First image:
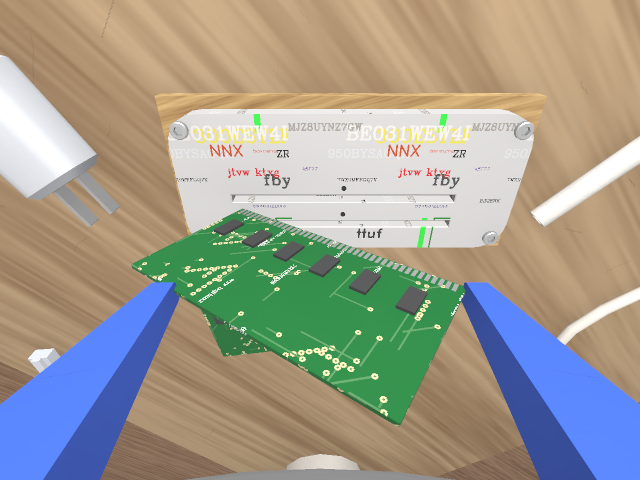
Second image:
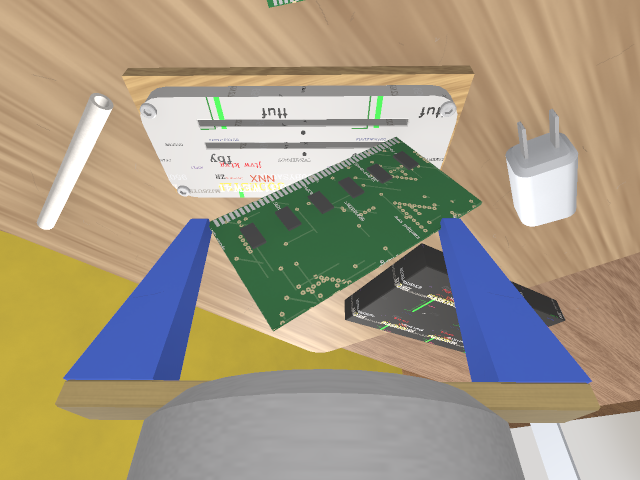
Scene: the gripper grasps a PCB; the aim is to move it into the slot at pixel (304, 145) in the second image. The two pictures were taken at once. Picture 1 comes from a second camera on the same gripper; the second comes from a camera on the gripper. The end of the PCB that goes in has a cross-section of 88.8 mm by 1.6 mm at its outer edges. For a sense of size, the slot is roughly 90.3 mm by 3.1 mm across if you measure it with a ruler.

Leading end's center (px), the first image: [335, 242]
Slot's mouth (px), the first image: [343, 198]
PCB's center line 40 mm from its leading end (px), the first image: [254, 307]
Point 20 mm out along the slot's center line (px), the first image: [346, 223]
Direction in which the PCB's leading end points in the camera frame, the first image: [0.56, -0.43, 0.71]
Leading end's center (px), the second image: [311, 176]
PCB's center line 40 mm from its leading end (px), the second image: [375, 242]
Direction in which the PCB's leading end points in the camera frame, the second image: [-0.56, -0.66, 0.51]
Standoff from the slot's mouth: 25.9 mm
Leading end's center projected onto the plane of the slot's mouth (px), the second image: [312, 137]
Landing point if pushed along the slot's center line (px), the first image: [332, 208]
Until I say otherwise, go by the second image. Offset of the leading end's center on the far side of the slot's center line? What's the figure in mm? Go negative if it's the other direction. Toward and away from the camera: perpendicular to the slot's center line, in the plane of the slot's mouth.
-4.6
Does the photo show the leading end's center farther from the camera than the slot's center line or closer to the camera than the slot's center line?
Closer
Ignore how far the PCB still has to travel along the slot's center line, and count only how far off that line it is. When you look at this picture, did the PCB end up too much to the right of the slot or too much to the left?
right
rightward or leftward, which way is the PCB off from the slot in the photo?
rightward
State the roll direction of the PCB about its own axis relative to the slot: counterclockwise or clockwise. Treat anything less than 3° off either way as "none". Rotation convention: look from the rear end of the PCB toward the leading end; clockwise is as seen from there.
none
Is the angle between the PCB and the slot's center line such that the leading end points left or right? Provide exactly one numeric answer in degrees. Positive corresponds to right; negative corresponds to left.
-34
